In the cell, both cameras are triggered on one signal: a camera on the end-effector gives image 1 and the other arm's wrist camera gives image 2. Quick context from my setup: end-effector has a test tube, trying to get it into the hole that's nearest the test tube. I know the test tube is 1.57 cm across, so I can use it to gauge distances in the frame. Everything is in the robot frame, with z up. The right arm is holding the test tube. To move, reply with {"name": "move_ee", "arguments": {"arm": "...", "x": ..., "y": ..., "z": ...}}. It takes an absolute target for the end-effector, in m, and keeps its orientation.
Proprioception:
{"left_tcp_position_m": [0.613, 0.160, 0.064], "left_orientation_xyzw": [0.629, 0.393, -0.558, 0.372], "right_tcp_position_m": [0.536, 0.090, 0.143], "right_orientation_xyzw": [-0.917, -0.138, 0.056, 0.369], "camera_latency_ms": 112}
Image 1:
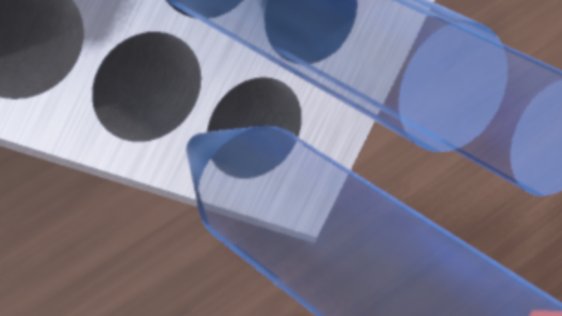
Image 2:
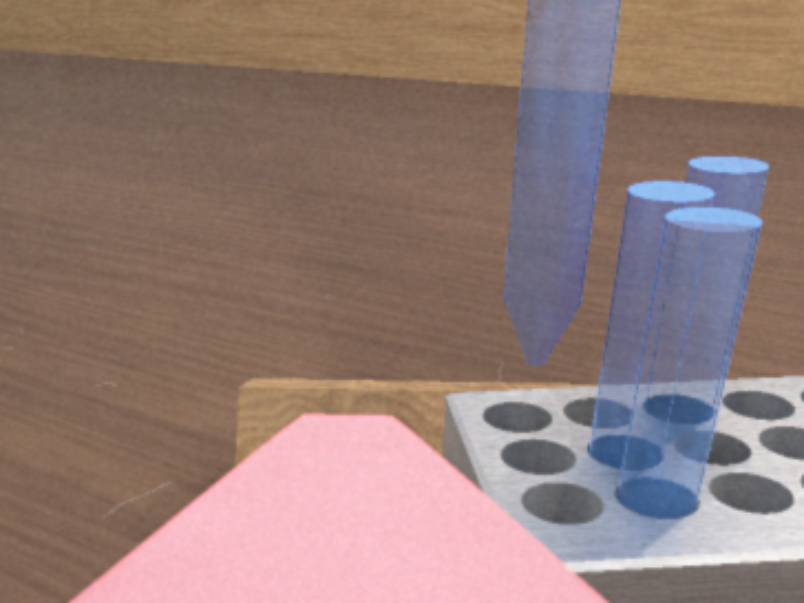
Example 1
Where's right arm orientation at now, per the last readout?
[-0.917, -0.138, 0.056, 0.369]
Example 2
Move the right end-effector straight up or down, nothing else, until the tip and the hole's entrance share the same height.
{"name": "move_ee", "arguments": {"arm": "right", "x": 0.536, "y": 0.090, "z": 0.122}}
